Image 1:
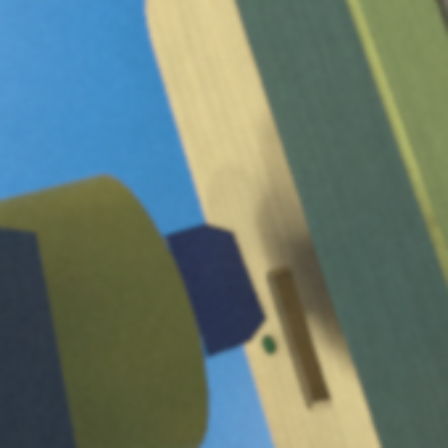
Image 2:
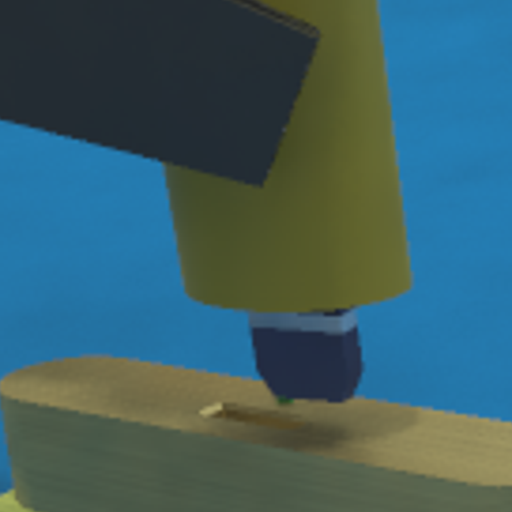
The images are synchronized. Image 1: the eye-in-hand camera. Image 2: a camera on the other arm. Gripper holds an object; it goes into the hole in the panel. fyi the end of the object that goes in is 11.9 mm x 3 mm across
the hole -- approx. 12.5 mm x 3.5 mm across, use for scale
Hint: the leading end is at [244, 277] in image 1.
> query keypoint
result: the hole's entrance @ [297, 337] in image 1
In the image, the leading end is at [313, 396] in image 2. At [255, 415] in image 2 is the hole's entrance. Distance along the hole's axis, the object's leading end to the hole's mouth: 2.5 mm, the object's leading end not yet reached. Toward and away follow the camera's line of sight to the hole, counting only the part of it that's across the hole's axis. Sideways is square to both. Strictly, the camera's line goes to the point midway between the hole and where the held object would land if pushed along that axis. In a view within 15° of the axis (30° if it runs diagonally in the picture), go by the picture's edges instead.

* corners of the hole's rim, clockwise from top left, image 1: [268, 277], [287, 271], [328, 401], [308, 404]
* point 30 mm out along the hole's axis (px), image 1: [17, 424]
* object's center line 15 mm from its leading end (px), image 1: [116, 318]
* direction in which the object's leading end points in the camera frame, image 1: [0.86, -0.13, 0.49]
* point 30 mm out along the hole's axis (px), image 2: [224, 138]
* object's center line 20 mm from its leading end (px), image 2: [286, 213]
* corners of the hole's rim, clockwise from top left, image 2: [201, 412], [222, 403], [310, 418], [290, 428]
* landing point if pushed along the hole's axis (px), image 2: [315, 418]
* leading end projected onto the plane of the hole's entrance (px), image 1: [265, 271]
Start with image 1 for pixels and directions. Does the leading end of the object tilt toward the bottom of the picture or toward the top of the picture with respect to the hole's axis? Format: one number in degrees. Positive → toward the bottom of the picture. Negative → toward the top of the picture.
-2
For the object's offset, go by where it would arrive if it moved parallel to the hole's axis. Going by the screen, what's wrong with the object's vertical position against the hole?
It's high
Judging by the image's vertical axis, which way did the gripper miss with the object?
Up
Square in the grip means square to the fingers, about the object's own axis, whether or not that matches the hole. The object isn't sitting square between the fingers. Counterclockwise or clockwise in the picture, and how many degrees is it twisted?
Clockwise, 28°
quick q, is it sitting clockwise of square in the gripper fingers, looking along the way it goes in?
yes
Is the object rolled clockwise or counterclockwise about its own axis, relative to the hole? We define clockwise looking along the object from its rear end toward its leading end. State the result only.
counterclockwise
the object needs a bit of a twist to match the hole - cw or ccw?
cw
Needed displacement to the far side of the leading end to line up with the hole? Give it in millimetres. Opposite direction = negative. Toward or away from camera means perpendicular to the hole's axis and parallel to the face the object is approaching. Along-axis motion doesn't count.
-2.0
